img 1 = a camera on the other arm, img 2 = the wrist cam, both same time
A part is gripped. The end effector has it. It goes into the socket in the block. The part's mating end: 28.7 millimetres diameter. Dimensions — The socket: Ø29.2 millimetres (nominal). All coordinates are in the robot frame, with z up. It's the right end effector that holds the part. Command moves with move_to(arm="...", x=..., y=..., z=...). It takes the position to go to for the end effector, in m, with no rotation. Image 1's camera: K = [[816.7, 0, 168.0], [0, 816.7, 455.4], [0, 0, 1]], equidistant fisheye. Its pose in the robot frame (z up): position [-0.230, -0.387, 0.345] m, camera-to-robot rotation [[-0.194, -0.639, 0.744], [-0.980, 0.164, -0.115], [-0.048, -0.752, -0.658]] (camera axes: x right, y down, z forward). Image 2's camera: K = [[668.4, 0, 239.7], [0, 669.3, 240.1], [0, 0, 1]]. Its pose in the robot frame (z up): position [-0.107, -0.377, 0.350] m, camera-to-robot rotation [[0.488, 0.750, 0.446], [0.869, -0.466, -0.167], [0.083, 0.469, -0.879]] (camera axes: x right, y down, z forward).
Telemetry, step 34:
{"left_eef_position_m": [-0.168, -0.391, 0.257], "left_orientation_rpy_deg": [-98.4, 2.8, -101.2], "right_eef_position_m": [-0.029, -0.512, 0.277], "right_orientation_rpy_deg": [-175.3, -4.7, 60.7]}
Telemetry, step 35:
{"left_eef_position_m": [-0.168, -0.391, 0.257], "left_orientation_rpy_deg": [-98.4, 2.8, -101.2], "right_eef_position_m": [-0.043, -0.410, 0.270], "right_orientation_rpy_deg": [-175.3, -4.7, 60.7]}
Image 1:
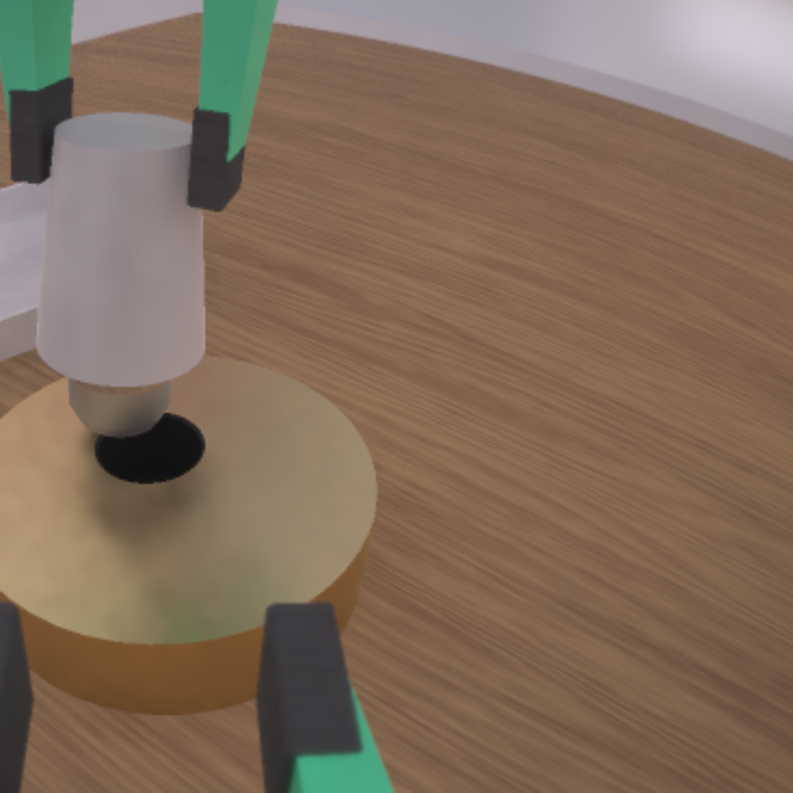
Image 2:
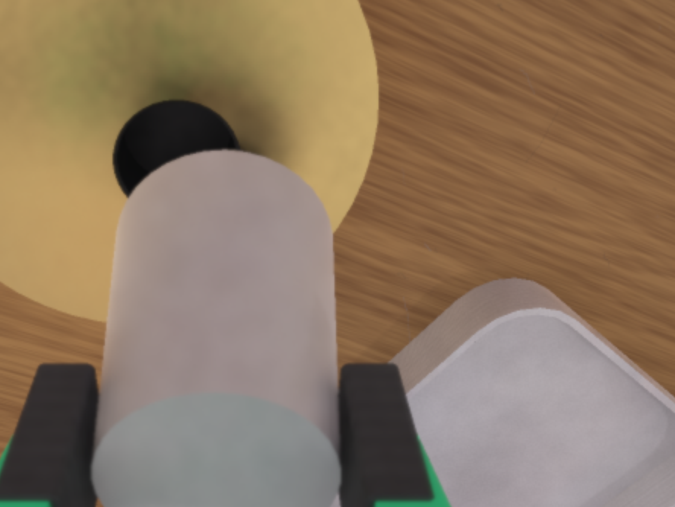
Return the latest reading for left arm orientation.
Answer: [-98.4, 2.8, -101.2]
